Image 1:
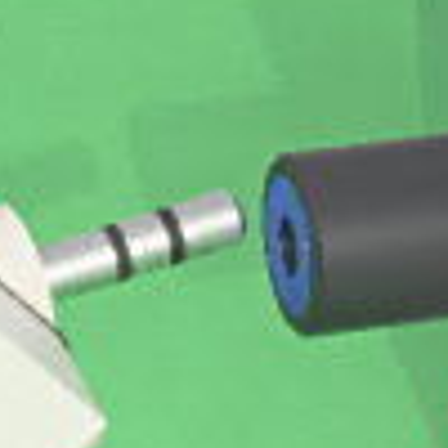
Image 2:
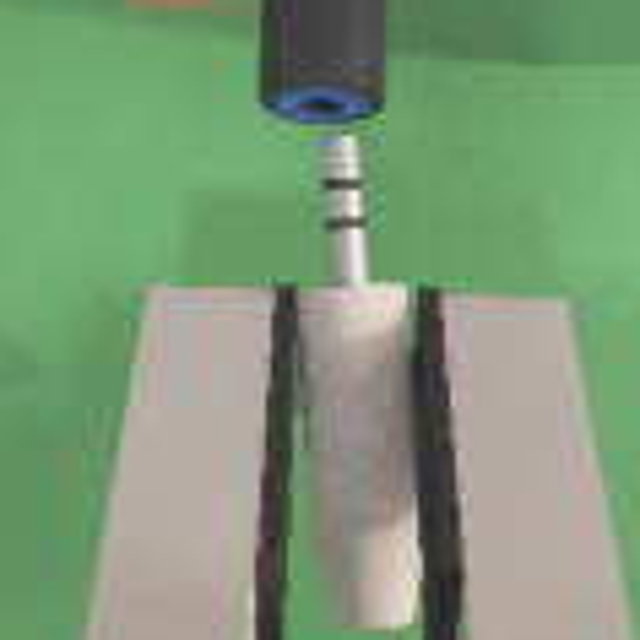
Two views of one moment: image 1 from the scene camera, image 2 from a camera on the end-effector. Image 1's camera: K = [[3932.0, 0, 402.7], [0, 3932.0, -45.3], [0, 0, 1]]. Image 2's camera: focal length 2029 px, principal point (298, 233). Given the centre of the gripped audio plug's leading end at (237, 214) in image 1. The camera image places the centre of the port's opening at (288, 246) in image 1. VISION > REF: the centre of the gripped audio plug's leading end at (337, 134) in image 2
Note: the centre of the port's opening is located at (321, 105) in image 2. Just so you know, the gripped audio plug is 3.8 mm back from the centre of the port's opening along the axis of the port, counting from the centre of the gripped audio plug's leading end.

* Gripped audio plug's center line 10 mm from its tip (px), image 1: (86, 262)
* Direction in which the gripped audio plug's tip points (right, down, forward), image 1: [0.90, -0.27, 0.35]
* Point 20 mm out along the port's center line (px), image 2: (314, 321)
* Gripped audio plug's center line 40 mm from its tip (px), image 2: (372, 594)
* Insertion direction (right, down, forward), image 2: [0.03, -0.96, 0.27]
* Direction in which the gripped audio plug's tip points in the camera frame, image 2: [-0.07, -0.99, 0.13]
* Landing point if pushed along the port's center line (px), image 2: (338, 93)
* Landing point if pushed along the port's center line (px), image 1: (296, 206)
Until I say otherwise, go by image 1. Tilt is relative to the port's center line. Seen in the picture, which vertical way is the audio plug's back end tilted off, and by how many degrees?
Down, 10°
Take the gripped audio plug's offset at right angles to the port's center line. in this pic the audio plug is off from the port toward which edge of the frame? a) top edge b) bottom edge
a
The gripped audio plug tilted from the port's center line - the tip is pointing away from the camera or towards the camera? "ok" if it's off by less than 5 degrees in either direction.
ok
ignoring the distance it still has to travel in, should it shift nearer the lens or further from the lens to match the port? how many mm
further from the lens, 2.9 mm
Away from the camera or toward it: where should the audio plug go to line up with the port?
Away from it
